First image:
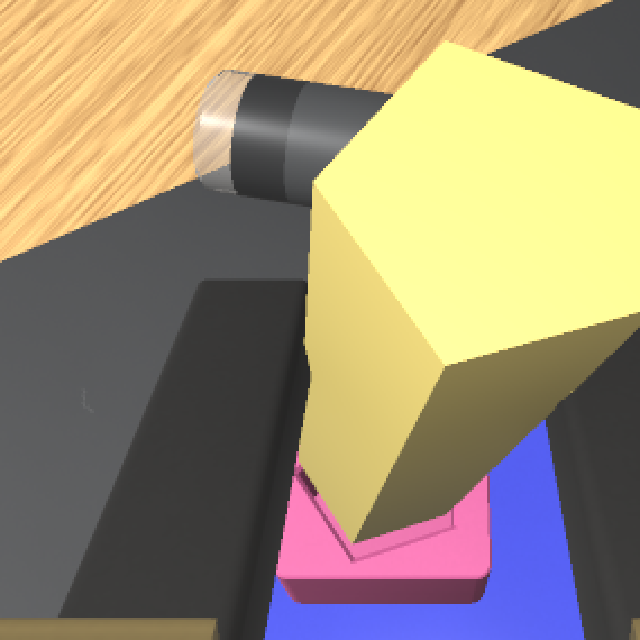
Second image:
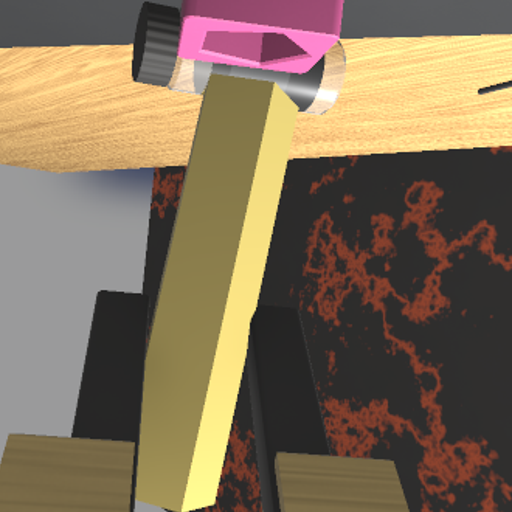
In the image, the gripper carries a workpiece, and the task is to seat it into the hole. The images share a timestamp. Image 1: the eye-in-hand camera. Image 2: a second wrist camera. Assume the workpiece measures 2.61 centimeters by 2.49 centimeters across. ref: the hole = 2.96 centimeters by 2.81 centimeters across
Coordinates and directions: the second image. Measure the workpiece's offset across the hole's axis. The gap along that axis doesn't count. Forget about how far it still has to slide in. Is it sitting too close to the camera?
Yes
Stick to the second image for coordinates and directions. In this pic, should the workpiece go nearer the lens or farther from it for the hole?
Farther
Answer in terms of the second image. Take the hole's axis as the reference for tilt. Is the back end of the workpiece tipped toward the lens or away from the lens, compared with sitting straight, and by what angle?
Toward the lens, 7°
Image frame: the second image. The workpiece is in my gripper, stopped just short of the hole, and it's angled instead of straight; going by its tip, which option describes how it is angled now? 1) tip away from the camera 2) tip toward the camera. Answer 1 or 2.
1
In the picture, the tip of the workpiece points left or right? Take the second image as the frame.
right
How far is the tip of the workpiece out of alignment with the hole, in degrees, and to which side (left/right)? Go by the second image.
6 degrees, right
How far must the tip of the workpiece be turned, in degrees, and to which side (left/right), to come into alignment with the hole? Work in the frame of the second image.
6 degrees, left
